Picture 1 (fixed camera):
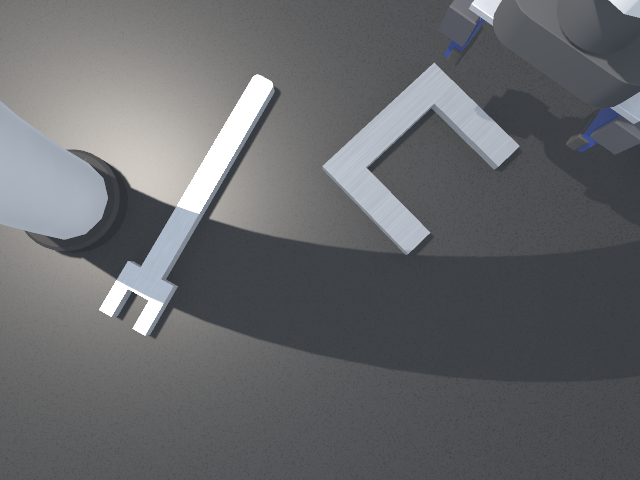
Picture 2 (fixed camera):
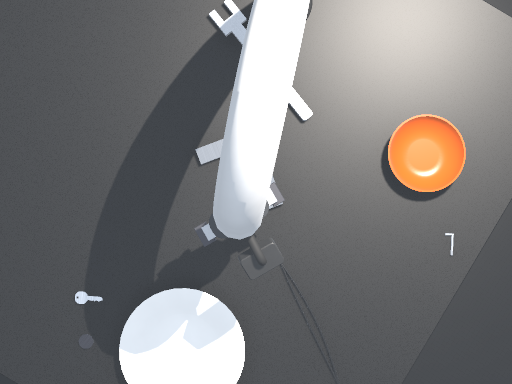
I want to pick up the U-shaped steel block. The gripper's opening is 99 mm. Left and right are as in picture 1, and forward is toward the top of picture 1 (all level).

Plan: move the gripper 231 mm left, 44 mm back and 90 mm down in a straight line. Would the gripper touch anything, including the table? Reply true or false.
true
